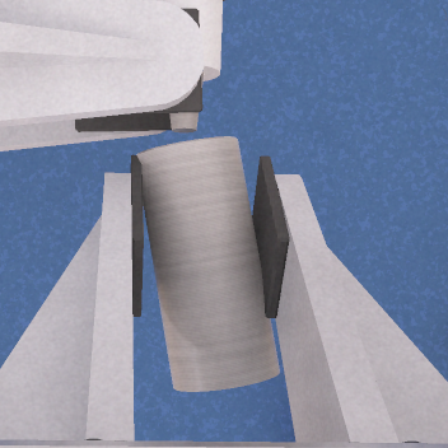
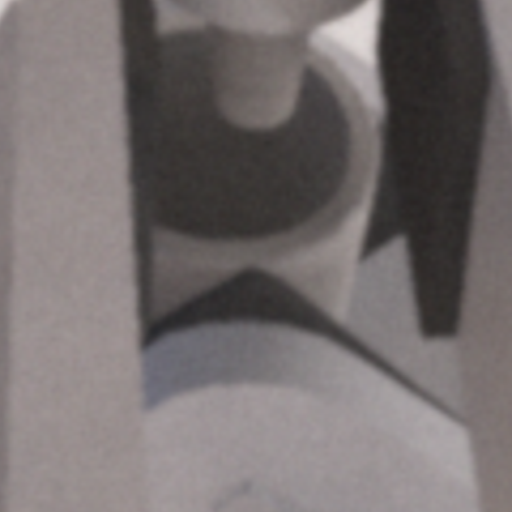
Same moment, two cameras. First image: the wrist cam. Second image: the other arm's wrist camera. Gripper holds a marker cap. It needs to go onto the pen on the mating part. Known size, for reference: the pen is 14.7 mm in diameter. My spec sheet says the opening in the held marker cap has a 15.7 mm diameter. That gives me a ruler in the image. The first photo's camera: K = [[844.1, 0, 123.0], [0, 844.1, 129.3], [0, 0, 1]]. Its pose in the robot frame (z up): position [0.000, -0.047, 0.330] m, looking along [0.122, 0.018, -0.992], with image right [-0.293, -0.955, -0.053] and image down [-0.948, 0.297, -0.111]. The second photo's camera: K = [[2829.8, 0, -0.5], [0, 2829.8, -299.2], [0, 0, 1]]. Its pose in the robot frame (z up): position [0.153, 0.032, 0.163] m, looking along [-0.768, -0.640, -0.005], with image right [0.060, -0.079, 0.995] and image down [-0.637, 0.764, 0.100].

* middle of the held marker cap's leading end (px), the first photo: (186, 146)
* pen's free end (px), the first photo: (184, 130)
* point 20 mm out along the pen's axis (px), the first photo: (184, 242)
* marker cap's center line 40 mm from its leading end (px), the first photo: (224, 370)
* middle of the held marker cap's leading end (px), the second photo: (216, 131)
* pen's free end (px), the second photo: (254, 102)
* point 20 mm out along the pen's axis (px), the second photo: (238, 354)
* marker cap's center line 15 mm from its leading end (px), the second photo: (191, 287)
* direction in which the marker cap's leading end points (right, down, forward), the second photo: [0.05, -0.74, -0.67]
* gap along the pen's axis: 2.6 mm
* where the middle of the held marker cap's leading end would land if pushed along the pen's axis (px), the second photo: (218, 96)
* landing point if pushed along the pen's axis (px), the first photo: (186, 132)

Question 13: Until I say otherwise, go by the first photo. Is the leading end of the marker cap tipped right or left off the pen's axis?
left

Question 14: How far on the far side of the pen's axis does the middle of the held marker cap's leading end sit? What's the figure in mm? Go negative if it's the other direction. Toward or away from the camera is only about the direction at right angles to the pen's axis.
2.0

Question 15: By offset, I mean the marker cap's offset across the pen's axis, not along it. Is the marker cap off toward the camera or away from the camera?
away from the camera

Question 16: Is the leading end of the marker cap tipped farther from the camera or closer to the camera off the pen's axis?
closer

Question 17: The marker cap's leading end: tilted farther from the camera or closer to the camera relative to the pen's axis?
closer

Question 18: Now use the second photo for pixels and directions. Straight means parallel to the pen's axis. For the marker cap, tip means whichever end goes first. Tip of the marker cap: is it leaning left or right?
Right.

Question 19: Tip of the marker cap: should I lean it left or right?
Left.

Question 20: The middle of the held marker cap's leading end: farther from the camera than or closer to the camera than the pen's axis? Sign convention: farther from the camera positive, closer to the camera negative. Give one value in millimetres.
0.3
